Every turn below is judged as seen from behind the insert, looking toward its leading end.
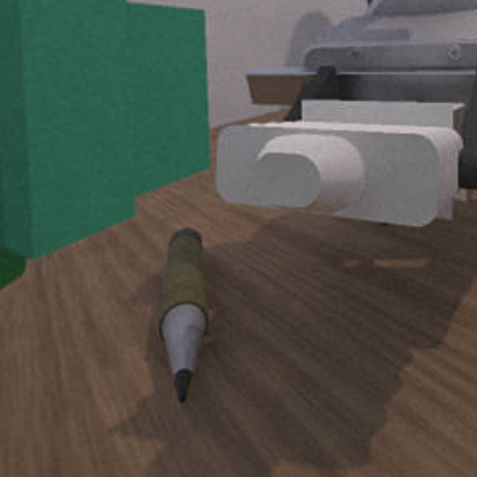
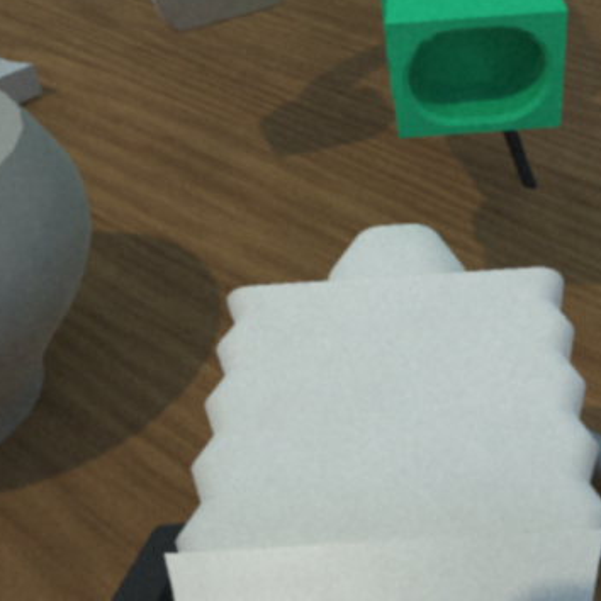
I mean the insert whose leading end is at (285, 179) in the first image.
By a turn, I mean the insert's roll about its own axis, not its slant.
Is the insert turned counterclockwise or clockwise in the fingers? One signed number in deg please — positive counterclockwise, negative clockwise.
0.0
